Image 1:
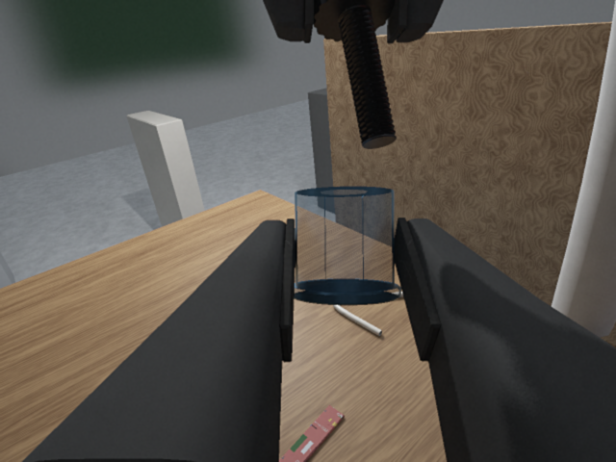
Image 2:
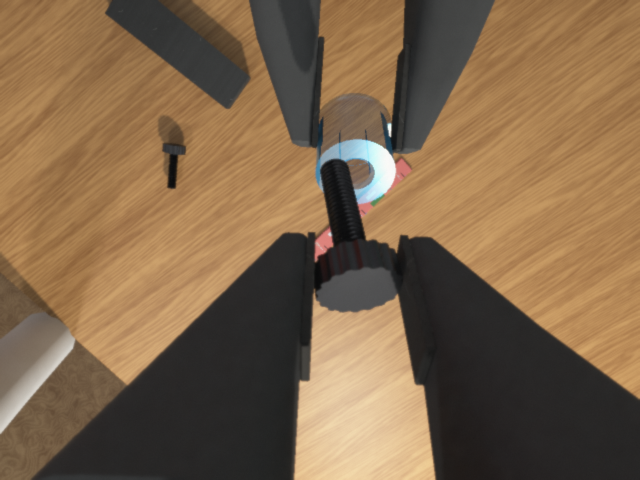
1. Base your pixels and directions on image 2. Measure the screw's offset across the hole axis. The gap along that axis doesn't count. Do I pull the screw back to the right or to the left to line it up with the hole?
right
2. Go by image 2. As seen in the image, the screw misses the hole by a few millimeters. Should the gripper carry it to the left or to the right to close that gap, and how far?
To the right, 5.9 mm
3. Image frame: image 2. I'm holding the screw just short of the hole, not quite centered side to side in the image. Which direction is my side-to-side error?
Leftward.
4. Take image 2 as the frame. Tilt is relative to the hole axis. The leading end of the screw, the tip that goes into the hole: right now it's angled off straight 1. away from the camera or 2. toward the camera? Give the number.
2
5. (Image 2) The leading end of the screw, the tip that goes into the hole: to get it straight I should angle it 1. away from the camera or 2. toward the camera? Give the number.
1
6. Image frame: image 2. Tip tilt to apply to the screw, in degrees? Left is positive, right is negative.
-8°
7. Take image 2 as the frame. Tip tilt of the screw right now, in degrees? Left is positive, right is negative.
+8°
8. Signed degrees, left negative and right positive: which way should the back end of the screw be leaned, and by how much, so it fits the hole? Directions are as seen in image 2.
-8°
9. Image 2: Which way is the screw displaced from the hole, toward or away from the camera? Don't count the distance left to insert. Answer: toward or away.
toward
